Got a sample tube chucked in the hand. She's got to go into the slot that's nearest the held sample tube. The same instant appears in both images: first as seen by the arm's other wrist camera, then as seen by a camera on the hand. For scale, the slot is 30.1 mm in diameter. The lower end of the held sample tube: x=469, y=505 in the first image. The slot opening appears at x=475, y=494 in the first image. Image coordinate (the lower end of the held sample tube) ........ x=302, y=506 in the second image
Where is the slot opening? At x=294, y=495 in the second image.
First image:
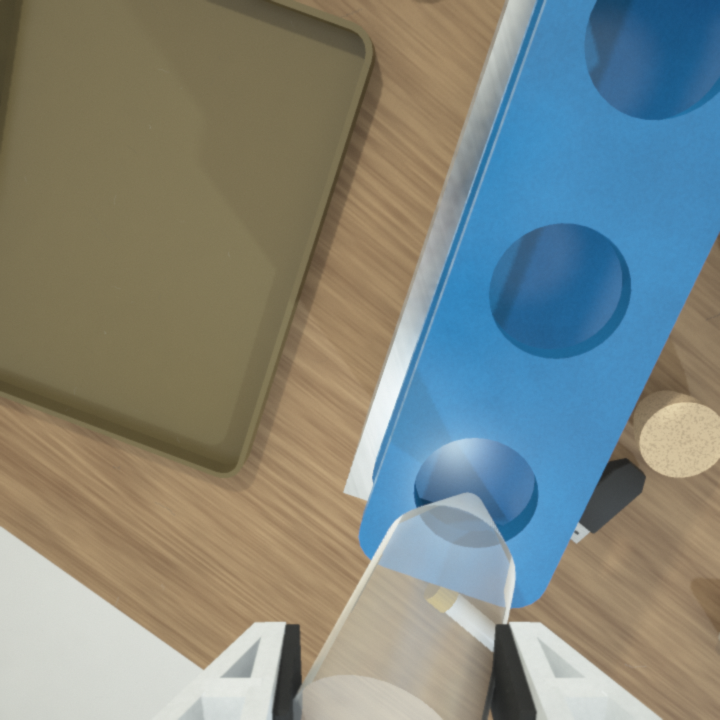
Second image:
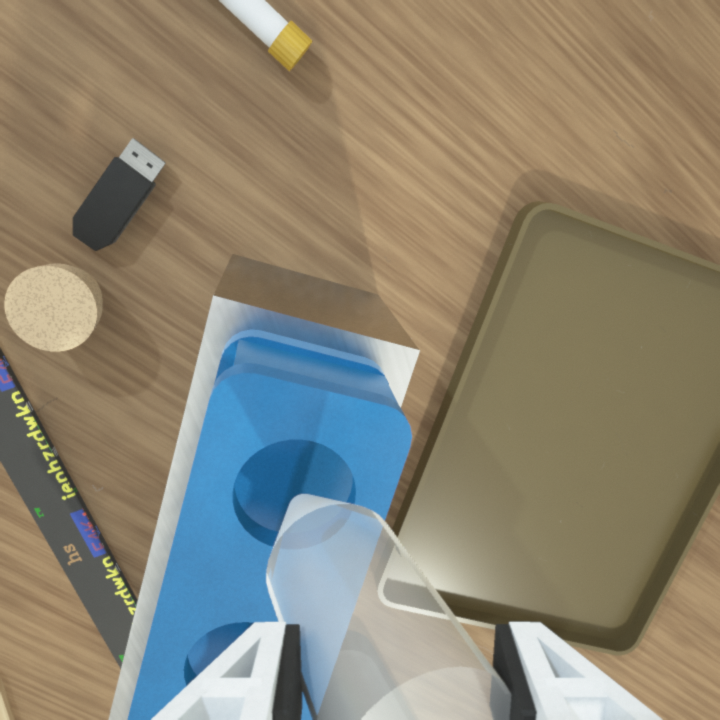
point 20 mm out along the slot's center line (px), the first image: x=479, y=540
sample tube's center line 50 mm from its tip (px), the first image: x=414, y=653
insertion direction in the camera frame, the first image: [0.12, -0.30, 0.95]
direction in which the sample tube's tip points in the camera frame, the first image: [0.33, -0.29, 0.90]
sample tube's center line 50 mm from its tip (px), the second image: x=377, y=649
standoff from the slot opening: 5.5 mm
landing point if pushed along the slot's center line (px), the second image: x=301, y=495
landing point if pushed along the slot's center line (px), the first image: x=468, y=494
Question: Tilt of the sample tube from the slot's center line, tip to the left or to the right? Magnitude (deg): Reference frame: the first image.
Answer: right, 12°
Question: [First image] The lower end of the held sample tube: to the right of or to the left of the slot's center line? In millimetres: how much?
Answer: left, 1.7 mm
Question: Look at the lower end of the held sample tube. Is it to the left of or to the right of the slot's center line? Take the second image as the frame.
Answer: right
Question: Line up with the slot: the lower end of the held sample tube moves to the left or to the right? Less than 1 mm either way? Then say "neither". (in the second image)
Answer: left
